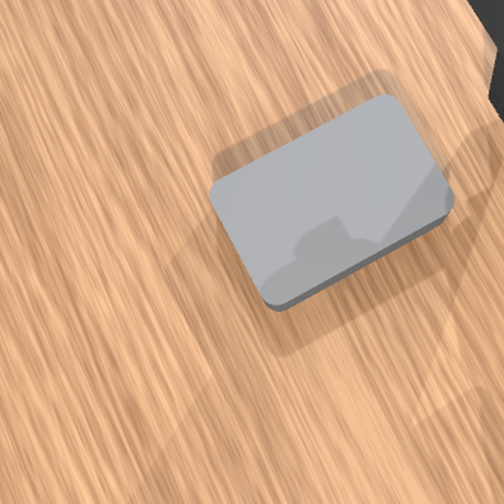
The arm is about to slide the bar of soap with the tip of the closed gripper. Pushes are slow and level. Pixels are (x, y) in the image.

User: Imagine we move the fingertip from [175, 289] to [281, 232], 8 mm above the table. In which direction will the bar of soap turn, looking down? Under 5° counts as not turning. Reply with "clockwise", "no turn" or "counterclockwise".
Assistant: no turn
